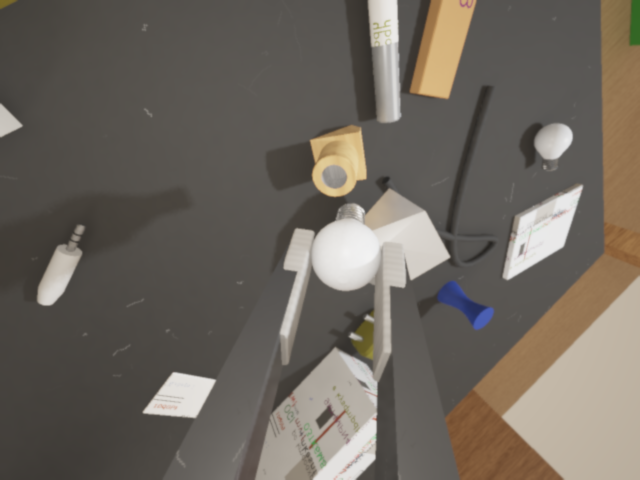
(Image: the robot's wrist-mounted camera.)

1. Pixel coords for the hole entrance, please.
(334, 177)
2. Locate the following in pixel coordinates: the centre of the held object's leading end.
(351, 214)
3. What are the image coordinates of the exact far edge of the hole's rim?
(332, 188)
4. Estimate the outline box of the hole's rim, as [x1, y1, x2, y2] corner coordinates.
[321, 164, 347, 188]
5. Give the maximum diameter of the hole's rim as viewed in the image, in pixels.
26 px
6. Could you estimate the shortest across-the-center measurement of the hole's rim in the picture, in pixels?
24 px
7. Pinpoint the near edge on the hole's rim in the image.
(336, 164)
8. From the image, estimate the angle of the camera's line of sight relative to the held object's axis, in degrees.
32 deg
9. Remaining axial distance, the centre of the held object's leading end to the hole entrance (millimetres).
35.1 mm
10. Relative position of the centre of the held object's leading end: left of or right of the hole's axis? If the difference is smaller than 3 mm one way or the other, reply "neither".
Right
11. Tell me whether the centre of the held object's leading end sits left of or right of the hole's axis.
Right
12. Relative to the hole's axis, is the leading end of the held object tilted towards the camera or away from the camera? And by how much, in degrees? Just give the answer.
0 deg
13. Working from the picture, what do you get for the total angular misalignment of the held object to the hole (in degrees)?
0 deg
